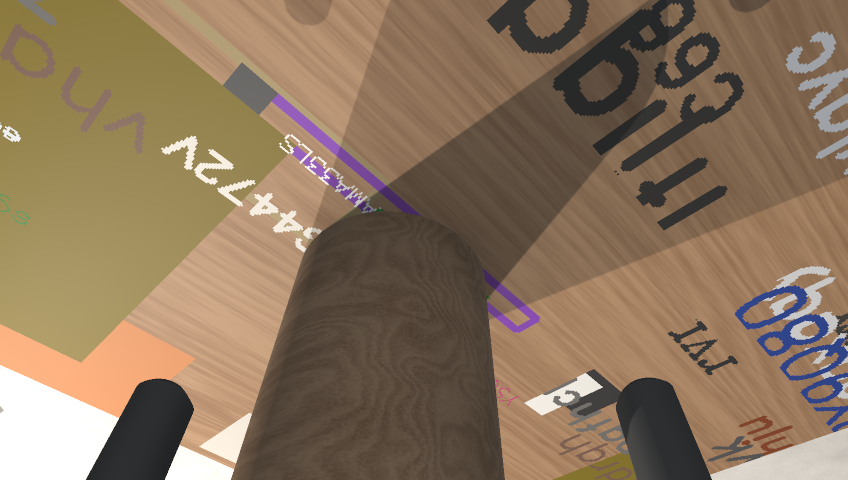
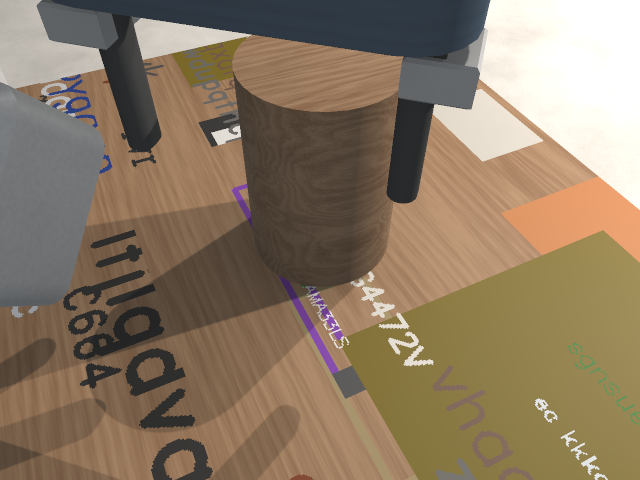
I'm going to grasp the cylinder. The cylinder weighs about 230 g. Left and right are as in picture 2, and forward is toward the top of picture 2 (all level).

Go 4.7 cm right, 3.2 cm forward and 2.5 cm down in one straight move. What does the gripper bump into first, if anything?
The cylinder
